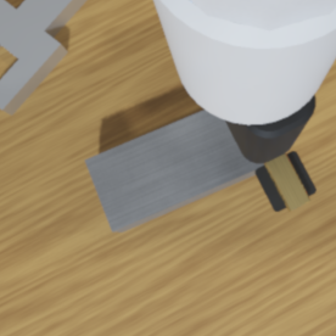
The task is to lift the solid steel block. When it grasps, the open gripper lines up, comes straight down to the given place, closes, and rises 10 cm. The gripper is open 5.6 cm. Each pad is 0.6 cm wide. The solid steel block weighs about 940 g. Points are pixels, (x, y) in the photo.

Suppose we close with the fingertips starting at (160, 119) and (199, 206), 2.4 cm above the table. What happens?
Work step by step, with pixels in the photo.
Way in: clear.
The fingers overlap it by 0.3 cm from their tips.
Width at the pads: 4.4 cm
Once gripped, the pads press on it head-on.
Weight: about 940 g
Center of mass: (181, 164), 0.0 cm horizontally from the middle of where it's gripped
The pads can hold that.
Answer: It's held firmly, and lifts cleanly.
